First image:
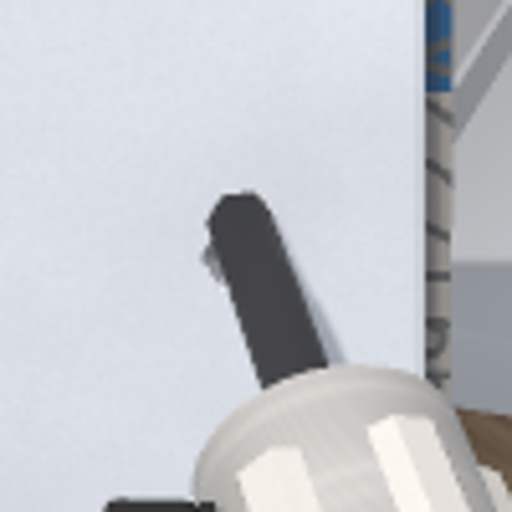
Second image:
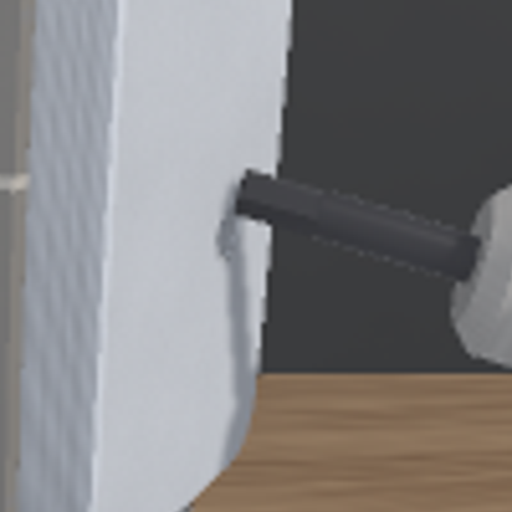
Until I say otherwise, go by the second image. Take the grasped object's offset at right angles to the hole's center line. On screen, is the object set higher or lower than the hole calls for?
higher
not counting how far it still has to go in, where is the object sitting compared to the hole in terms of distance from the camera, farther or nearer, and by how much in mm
nearer, 0.9 mm
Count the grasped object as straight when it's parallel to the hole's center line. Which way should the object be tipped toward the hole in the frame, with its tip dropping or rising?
dropping
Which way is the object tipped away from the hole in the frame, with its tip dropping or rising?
rising
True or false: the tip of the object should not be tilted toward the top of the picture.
True
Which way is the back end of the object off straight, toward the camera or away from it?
Away from the camera, by 19°.
